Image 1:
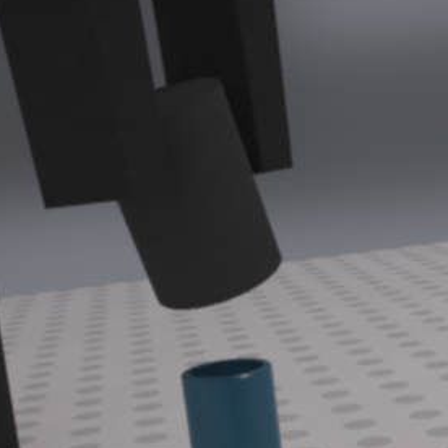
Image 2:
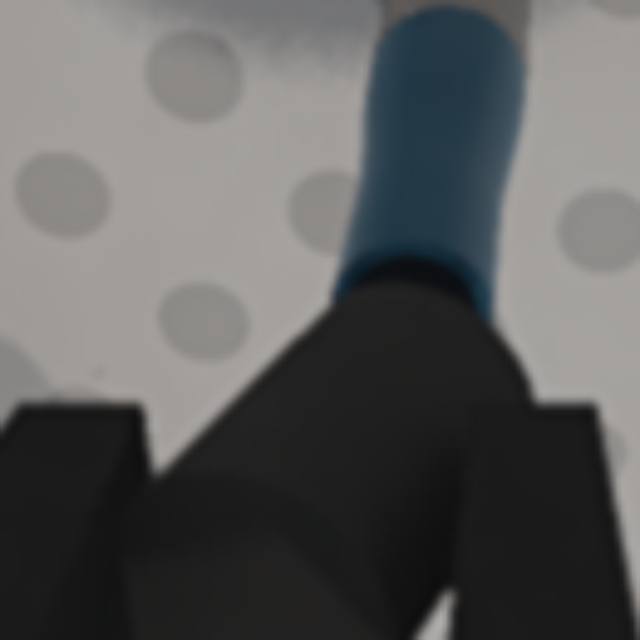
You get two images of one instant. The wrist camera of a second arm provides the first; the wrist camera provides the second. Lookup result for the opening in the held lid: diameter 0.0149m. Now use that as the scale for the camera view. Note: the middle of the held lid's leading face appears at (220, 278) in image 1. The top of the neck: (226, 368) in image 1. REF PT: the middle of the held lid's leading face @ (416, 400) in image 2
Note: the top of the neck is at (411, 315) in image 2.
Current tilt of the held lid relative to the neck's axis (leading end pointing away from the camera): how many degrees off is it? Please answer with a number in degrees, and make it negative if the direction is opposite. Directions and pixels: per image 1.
13
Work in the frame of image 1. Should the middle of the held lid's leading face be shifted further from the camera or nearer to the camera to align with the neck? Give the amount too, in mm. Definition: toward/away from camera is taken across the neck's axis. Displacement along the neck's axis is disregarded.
Nearer, 1.2 mm
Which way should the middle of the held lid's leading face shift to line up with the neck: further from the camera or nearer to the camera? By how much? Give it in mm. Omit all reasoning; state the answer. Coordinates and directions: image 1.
Nearer, 1.2 mm
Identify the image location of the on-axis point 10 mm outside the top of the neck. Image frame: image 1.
(217, 301)
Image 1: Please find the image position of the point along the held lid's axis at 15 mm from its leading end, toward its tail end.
(184, 184)
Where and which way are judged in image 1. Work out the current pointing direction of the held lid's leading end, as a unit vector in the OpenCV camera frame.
[0.28, 0.86, 0.44]
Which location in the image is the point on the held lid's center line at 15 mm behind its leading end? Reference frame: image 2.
(331, 505)
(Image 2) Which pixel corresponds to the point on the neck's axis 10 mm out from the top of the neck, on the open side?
(401, 379)
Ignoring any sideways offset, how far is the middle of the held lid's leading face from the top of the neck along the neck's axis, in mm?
13.1 mm
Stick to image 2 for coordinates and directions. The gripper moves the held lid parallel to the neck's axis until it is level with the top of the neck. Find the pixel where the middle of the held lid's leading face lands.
(428, 314)
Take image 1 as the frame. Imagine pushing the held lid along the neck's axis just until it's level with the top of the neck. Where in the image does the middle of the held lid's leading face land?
(231, 365)
